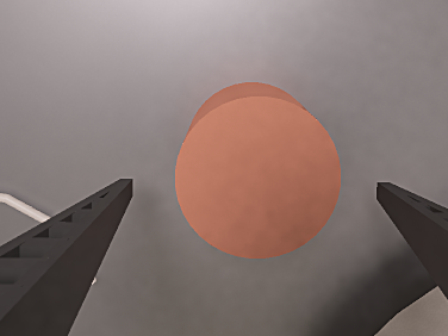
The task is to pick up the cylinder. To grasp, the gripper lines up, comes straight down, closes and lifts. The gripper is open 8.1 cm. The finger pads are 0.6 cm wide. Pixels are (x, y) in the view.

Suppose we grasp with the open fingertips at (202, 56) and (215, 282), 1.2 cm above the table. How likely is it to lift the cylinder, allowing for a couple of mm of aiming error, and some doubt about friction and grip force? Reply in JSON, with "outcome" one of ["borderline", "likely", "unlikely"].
{"outcome": "borderline"}
